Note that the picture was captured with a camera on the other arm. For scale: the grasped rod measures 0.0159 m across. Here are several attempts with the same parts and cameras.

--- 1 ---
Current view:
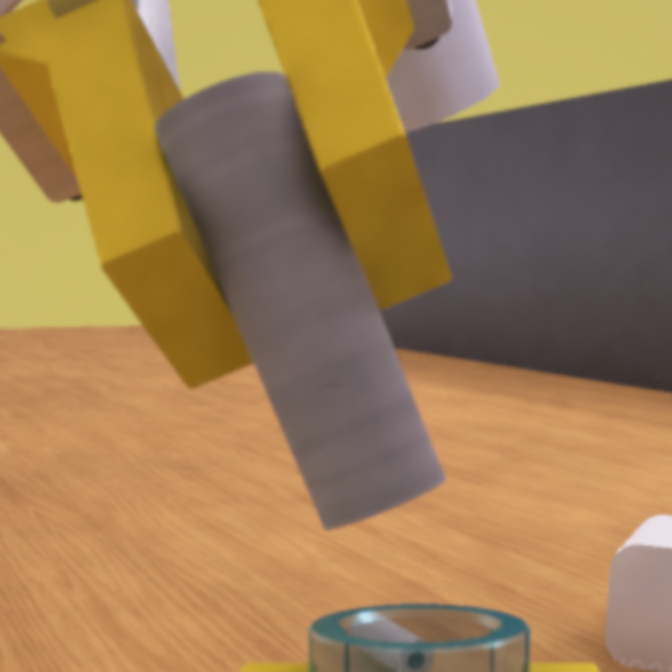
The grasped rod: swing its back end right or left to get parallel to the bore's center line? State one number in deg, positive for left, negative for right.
-22

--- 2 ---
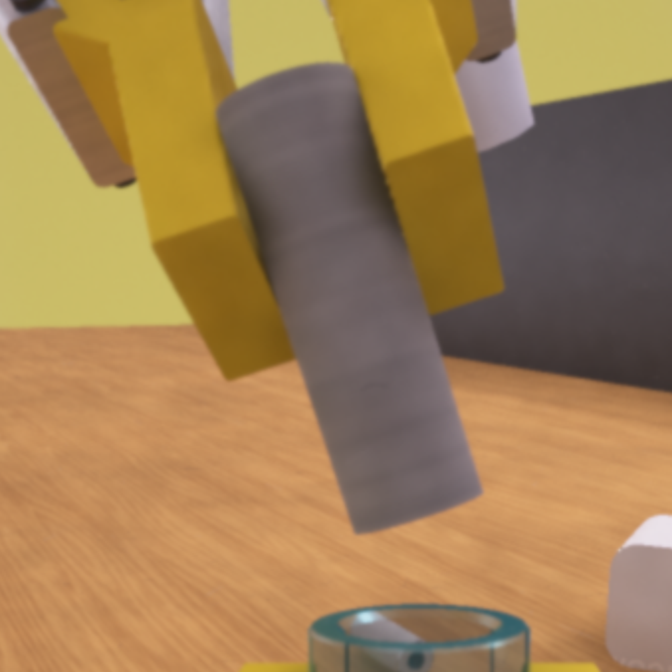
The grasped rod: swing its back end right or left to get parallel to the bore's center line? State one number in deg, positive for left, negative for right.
-18
